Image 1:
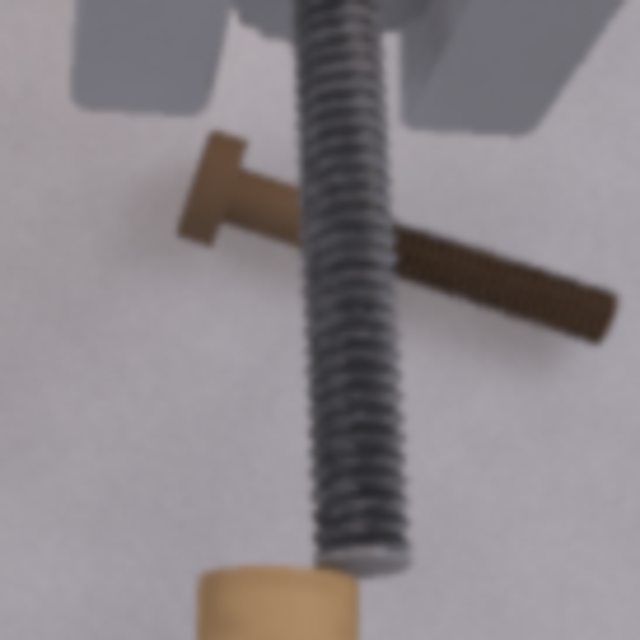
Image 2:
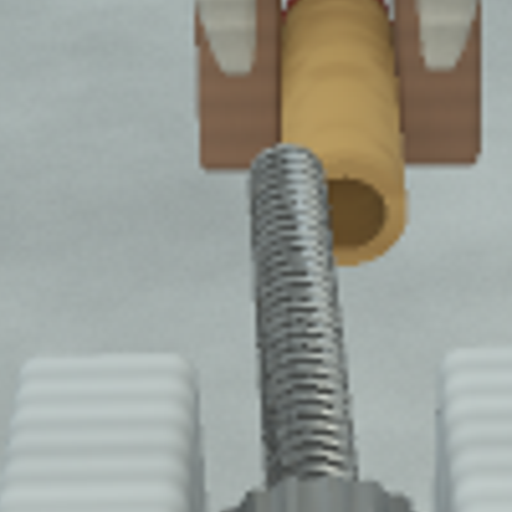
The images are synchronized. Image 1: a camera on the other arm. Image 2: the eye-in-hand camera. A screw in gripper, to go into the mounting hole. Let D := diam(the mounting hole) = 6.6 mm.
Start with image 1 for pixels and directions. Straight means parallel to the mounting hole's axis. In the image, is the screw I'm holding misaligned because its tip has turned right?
Yes
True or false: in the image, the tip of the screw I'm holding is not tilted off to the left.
True
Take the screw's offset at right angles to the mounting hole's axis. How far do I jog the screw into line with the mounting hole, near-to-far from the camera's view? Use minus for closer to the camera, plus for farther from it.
+3.1 mm
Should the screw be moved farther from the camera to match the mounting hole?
Yes
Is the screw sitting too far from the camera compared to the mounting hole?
No
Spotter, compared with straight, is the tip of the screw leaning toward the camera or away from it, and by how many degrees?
Toward the camera, 2°
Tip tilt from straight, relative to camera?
2° toward the camera.
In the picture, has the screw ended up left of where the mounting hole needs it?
No
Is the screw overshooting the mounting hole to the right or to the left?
right
